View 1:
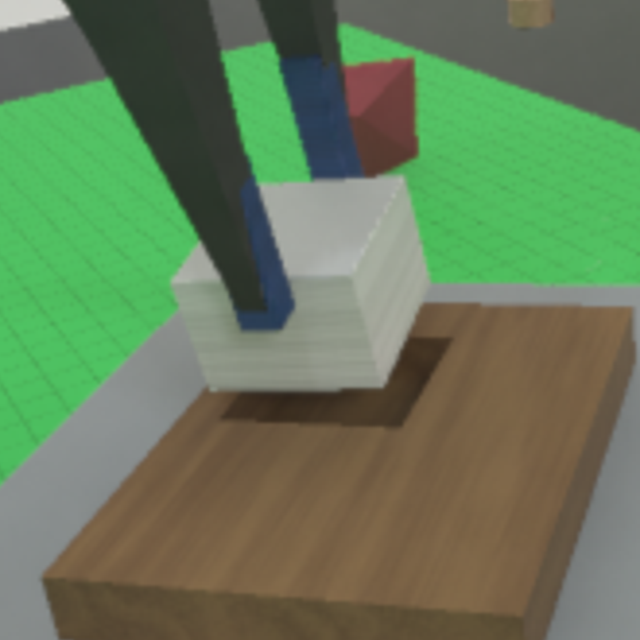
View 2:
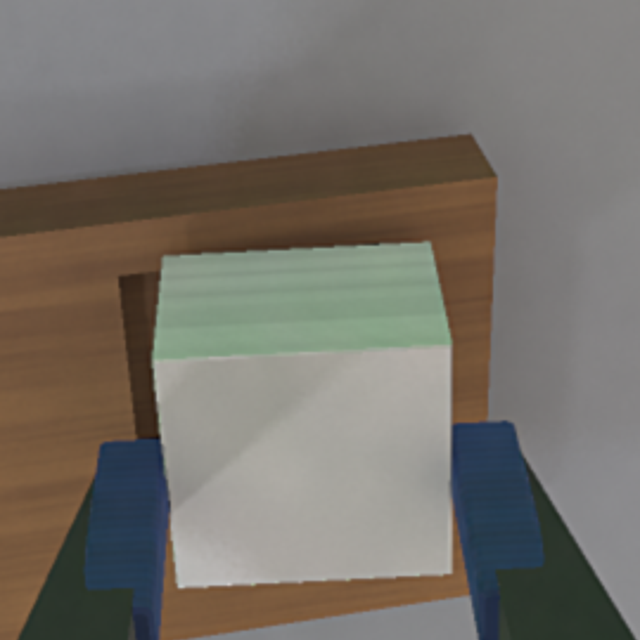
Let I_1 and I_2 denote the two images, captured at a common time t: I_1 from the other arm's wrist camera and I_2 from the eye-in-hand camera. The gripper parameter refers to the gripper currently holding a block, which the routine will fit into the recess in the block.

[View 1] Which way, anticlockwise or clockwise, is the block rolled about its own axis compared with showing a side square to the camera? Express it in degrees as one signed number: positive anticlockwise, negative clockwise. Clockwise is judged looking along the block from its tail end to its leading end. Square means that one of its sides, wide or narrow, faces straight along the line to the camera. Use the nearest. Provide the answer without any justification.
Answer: -27
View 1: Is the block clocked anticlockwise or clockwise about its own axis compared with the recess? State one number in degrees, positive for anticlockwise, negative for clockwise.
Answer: 0
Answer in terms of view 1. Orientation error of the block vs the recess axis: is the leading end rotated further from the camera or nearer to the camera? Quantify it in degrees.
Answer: further, 7°
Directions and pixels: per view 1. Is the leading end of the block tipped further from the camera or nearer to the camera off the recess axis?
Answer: further
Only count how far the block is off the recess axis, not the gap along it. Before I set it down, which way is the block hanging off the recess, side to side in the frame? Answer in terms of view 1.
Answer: Left
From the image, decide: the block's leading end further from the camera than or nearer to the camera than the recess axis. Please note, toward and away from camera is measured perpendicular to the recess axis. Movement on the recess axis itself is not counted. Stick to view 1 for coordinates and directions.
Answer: further
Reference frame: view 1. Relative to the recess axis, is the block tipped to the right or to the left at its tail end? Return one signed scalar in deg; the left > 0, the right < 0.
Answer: 6
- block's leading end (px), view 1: [324, 336]
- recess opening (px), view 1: [340, 377]
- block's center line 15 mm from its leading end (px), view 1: [301, 262]
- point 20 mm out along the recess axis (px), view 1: [323, 269]
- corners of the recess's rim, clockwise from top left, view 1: [288, 333], [454, 337], [400, 428], [217, 420]
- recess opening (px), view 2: [256, 365]
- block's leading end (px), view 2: [302, 359]
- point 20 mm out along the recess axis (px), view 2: [284, 470]
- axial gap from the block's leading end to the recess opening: 5.3 mm
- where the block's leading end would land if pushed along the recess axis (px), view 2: [294, 334]
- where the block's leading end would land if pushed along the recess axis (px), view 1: [328, 363]
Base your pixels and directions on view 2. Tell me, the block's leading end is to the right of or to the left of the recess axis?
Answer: right
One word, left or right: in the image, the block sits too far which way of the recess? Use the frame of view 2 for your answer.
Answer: right
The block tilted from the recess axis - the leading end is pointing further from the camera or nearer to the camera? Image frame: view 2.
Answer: further
